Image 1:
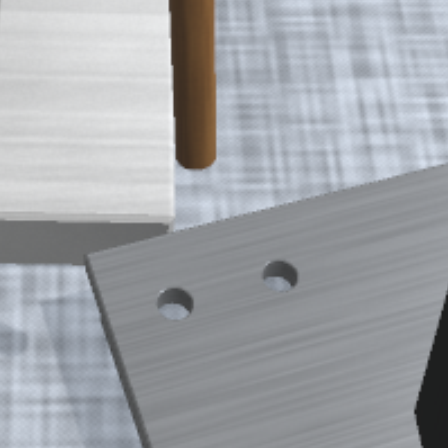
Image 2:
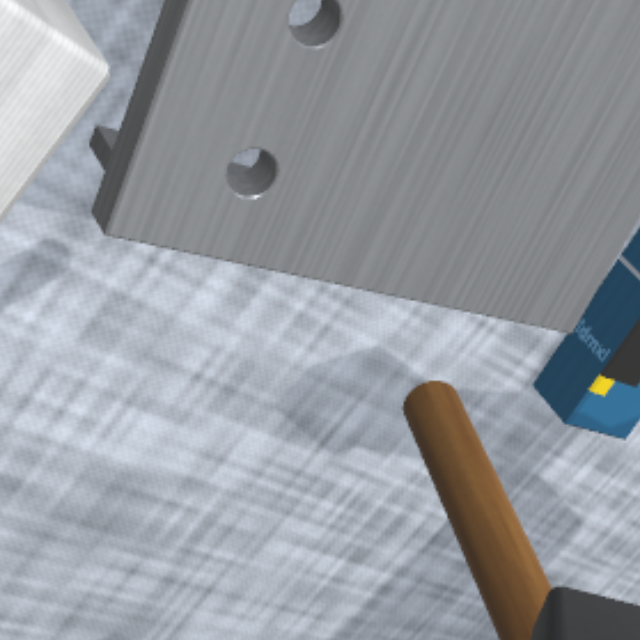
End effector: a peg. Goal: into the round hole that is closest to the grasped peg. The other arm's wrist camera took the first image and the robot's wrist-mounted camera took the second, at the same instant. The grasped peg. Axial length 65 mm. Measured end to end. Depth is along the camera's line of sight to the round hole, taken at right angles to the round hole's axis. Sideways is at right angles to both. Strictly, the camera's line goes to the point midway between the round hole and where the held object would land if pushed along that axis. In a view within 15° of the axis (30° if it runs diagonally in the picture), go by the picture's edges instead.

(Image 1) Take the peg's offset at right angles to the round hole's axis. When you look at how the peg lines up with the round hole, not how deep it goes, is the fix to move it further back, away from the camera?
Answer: Yes

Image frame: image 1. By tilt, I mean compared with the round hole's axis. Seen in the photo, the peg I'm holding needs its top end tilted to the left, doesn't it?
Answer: No

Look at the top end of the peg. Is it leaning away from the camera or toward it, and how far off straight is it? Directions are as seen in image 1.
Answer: Away from the camera, 9.9 degrees

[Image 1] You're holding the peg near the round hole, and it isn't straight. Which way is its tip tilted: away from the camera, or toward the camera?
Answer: toward
